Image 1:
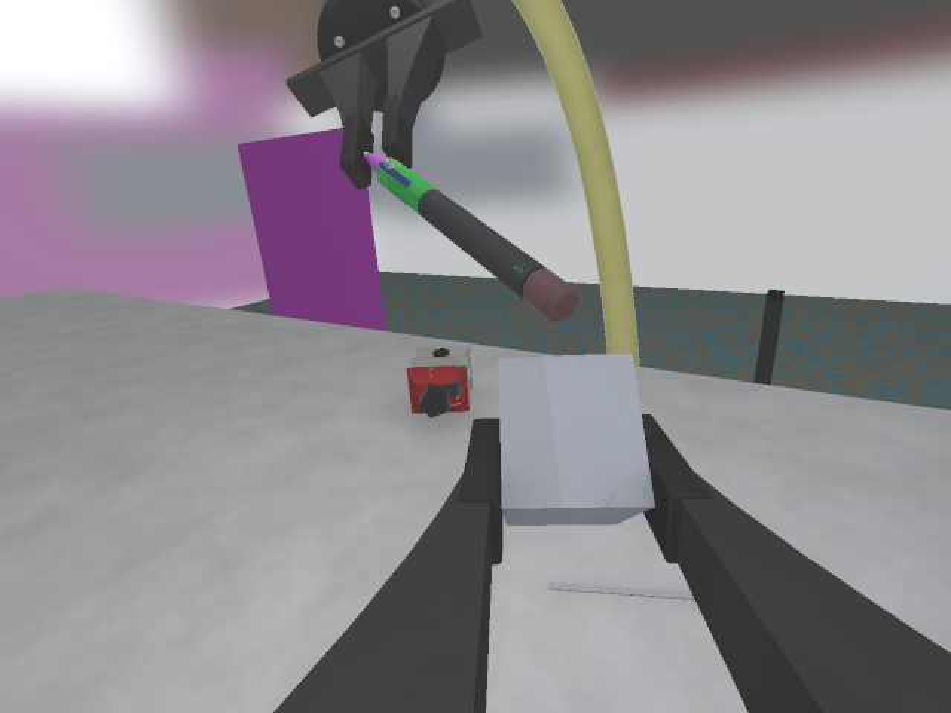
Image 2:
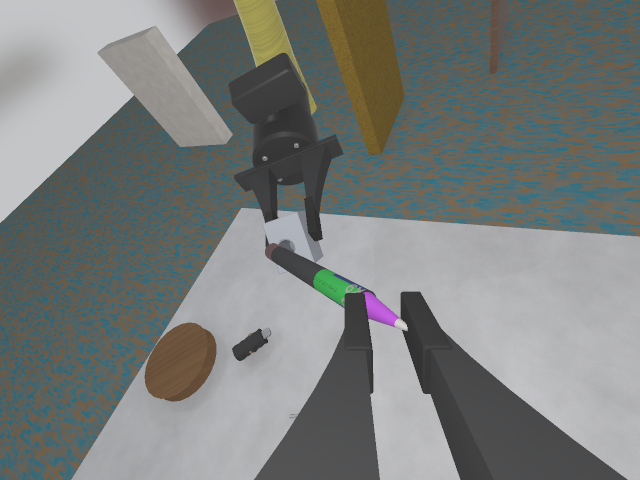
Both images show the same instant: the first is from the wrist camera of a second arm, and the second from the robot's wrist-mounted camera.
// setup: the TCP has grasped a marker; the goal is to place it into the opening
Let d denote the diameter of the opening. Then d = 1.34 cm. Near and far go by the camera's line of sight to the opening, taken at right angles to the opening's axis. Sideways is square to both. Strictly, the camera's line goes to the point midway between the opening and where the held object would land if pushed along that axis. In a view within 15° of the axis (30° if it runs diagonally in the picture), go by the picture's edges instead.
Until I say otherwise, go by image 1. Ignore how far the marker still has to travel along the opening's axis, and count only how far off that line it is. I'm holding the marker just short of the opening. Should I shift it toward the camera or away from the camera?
I should shift it away from the camera.
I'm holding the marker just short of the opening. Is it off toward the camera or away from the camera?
It's off toward the camera.
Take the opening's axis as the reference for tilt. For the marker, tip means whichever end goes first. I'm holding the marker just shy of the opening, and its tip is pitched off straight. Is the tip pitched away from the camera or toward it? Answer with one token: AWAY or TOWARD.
TOWARD
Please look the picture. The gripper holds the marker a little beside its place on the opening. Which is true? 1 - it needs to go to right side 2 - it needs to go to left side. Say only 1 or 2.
2
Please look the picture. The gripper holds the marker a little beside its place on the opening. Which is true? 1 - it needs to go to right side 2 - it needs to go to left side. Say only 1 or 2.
2
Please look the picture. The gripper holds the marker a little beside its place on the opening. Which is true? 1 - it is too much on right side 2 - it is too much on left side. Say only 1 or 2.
1
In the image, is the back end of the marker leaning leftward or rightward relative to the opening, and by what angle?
Leftward, 38°
